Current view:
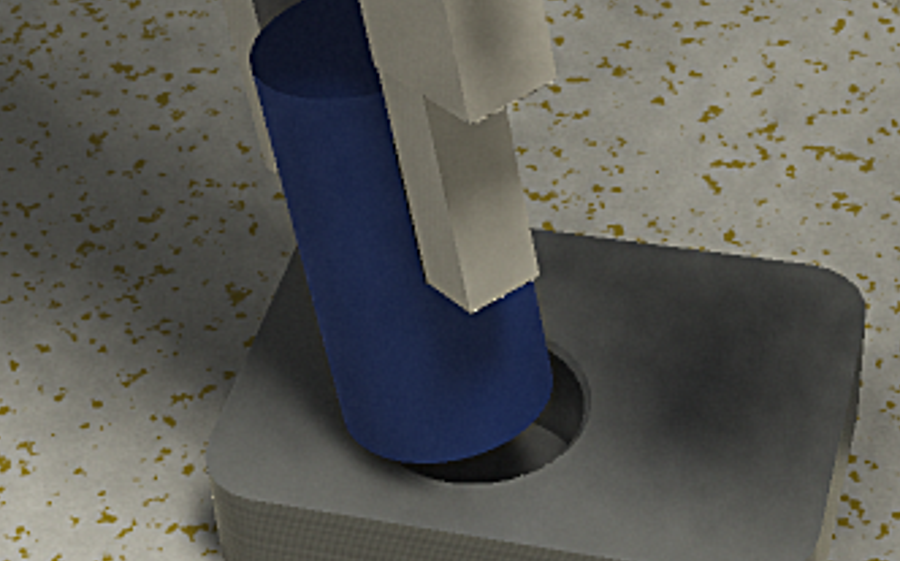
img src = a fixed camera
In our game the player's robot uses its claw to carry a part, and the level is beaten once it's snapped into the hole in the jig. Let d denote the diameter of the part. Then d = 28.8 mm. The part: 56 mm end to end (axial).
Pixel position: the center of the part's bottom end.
(447, 394)

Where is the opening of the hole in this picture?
(477, 401)

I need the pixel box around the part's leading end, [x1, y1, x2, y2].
[343, 329, 551, 462]

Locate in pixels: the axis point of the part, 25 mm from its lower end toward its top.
(412, 244)

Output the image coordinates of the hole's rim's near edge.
(483, 478)

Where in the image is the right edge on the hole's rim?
(583, 394)

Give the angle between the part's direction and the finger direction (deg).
0

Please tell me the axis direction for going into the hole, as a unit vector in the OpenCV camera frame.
[0.09, 0.72, 0.69]

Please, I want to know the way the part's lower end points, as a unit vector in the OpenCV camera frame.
[0.21, 0.79, 0.57]

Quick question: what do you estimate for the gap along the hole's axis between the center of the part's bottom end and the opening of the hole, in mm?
4.3

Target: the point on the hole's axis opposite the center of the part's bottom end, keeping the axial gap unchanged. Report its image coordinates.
(475, 378)

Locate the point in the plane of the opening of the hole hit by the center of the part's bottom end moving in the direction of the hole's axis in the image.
(449, 416)

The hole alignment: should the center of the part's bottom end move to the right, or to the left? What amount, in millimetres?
4.0 mm right

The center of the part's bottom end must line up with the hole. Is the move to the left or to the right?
right

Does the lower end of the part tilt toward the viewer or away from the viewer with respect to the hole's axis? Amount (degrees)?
7 degrees toward

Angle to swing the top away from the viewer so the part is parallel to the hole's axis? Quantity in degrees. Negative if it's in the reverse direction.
-7

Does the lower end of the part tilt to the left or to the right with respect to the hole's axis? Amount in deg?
7 degrees right

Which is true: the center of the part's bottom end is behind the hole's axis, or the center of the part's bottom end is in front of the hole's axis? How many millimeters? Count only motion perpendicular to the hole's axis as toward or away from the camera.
2.6 mm in front

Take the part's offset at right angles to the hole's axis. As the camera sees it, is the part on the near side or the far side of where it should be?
the near side
